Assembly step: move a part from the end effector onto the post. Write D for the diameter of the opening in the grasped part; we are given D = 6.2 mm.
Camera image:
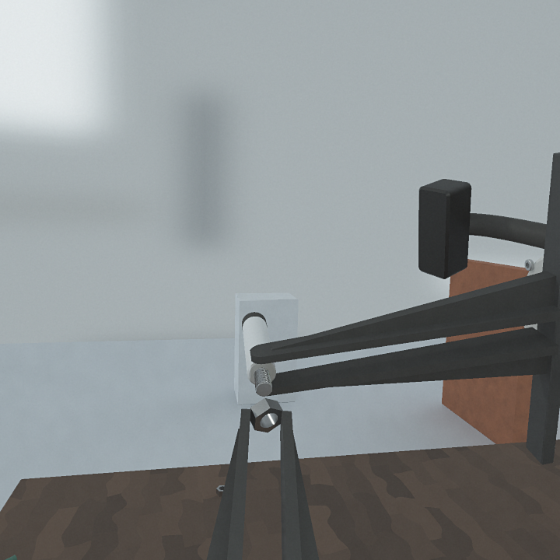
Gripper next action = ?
Tilt the part's tail end 15° left and 13° toward the camera, pivoting on its leading end. Shift the part 1.3 mm right and 1.6 mm toward the camera. Then slide it straight on.

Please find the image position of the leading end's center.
[263, 409]

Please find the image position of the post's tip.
[264, 389]

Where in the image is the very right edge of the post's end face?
[272, 388]

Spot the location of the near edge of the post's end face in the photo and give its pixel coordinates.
[263, 382]

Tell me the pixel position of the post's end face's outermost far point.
[265, 396]

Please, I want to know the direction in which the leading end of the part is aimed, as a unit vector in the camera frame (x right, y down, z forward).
[-0.40, -0.48, 0.79]

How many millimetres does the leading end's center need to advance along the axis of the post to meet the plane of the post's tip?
9.2 mm

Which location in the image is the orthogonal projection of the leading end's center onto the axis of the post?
[266, 405]

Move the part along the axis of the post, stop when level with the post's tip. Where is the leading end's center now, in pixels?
[261, 394]
